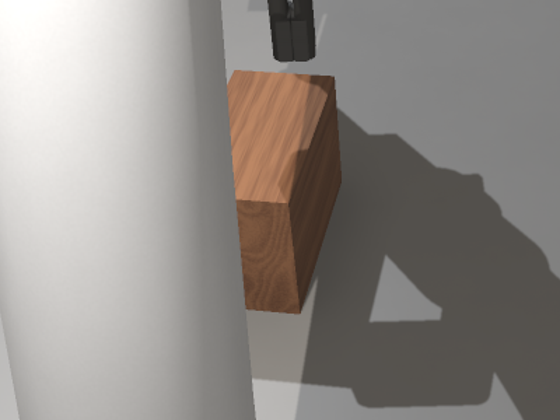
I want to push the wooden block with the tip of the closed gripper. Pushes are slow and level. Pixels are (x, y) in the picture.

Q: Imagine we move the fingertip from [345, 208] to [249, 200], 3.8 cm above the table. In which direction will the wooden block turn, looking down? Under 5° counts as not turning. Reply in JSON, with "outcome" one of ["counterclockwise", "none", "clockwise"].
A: {"outcome": "clockwise"}
